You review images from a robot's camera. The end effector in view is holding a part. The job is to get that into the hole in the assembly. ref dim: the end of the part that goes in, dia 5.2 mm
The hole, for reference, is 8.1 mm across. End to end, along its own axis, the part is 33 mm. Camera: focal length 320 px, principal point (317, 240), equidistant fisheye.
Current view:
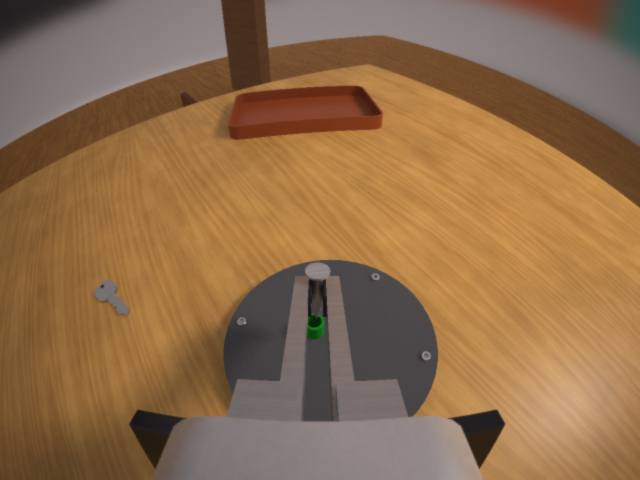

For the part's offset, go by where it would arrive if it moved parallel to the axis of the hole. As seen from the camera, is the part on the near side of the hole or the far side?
near
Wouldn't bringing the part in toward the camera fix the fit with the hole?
No
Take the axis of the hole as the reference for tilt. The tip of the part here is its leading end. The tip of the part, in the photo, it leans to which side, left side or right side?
left
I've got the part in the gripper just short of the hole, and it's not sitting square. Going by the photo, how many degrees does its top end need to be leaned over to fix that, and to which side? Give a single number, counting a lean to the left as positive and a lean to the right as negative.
2°
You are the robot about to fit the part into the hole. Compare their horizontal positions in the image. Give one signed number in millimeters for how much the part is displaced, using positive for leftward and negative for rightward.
-1.3 mm
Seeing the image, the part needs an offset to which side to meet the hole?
The left
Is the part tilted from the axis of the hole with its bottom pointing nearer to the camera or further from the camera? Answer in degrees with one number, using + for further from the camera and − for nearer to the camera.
-9
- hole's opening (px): (314, 321)
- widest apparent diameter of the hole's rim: 15 px
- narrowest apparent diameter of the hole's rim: 12 px
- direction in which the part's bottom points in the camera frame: [-0.02, 0.81, 0.59]
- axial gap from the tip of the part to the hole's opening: 10.5 mm
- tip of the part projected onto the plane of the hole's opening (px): (316, 327)
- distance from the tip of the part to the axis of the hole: 4.2 mm
